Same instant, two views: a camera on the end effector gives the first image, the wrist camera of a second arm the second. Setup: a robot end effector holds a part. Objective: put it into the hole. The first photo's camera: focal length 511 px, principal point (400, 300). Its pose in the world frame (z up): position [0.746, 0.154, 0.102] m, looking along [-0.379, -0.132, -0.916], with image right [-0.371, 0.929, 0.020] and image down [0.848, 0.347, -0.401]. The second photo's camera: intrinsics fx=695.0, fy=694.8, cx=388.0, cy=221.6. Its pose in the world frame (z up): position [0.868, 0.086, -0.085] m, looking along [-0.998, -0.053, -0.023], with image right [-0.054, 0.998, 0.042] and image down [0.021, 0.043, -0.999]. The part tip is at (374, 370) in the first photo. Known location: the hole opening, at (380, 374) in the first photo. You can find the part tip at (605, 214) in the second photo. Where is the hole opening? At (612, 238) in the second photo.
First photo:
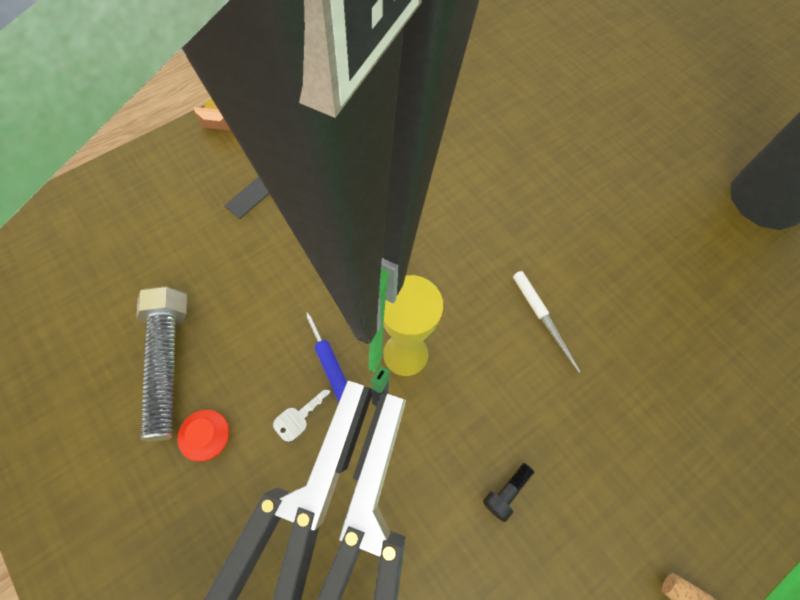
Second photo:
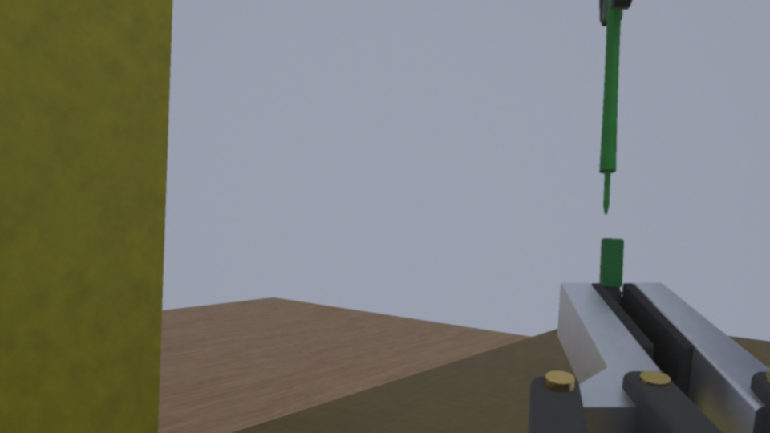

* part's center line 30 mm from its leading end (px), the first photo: (376, 338)
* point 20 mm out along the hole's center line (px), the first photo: (380, 357)
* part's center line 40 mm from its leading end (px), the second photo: (612, 50)
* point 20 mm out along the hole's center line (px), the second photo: (616, 155)
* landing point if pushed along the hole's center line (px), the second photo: (604, 238)
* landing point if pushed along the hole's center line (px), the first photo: (374, 374)
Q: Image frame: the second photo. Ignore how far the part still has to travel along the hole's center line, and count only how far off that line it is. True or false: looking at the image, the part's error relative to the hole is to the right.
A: False
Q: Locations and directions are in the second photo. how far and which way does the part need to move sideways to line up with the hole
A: 1.8 mm right
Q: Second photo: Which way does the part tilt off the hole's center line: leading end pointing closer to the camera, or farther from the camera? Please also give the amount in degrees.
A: closer, 2°
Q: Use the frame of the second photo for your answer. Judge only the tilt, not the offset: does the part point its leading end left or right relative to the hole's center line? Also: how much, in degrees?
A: 0°
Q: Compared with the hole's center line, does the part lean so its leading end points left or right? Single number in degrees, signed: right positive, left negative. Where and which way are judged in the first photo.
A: -1
